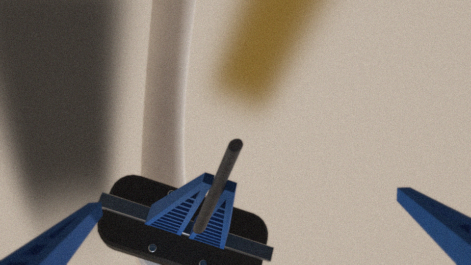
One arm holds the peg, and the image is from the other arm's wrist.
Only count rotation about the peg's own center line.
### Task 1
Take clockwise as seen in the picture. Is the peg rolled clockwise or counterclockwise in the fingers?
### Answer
clockwise
